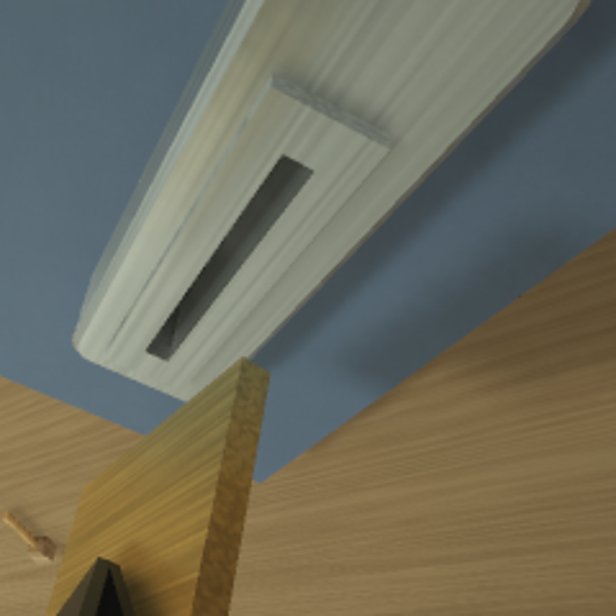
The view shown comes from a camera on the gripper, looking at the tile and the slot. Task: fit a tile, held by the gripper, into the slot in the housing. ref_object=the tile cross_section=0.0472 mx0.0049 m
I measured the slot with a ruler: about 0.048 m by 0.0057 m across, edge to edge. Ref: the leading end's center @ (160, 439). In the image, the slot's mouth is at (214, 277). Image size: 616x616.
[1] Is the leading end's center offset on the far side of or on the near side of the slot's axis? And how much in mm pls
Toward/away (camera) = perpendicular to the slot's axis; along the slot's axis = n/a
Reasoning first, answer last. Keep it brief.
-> Leading end at (160, 439), slot at (214, 277)
Gap along the axis ≈ 35.1 mm
Pushed straight in, it lands at (193, 290)
Its miss has a component of 15.8 px to the far side
Scale that way ≈ 4.42 px/mm
Offset = 15.8 / 4.42 = 3.6 mm
So: far side, 3.6 mm
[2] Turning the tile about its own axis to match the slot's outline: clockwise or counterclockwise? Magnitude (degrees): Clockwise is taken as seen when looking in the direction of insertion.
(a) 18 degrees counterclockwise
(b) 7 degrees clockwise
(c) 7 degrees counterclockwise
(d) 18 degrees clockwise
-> c
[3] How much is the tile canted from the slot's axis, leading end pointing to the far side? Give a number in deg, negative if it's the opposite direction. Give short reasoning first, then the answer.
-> If it were straight, the tile would be seen about 54° from end-on
It's seen about 53° from end-on
Its tail end leans 54 - 53 = 1° to the near side, so its leading end points to the far side
So: +1
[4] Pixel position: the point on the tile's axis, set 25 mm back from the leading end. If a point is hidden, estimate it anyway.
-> (127, 569)
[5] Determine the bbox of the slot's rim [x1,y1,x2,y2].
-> [144, 154, 315, 361]
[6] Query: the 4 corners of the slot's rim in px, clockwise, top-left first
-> (282, 154), (315, 170), (167, 361), (144, 351)
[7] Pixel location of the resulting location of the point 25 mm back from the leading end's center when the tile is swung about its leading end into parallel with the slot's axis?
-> (131, 571)
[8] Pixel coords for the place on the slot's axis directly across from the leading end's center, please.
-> (183, 430)
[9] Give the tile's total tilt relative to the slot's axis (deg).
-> 2 degrees
